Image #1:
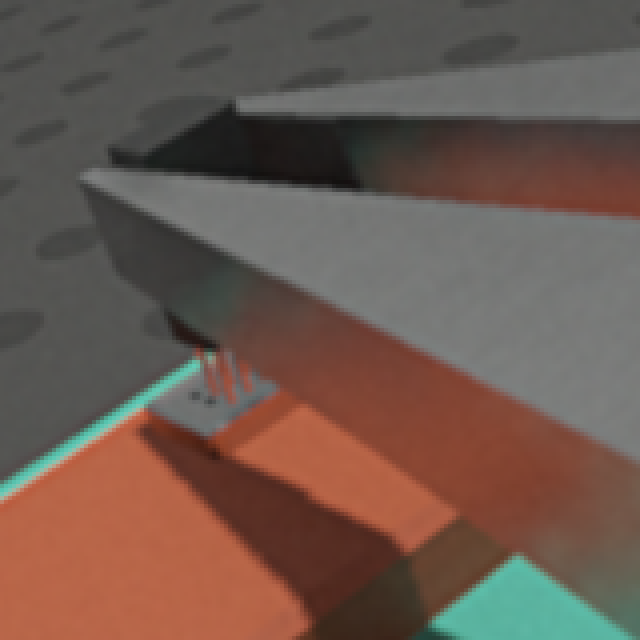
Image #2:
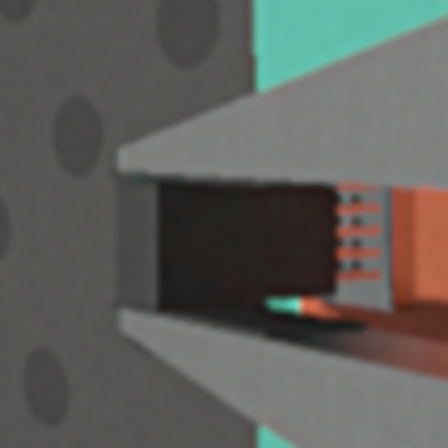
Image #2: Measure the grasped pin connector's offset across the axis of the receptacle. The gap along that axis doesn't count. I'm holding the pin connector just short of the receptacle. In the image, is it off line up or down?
down

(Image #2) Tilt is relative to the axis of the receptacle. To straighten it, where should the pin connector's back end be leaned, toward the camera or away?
It should be leaned away from the camera.

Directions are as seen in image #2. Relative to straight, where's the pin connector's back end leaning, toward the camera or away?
It's leaning toward the camera.

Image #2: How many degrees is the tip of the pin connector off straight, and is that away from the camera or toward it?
3°, away from the camera

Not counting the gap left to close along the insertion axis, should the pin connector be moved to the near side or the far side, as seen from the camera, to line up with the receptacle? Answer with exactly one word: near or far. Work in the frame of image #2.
far

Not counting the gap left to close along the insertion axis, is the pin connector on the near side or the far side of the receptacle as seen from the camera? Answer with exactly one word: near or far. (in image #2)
near
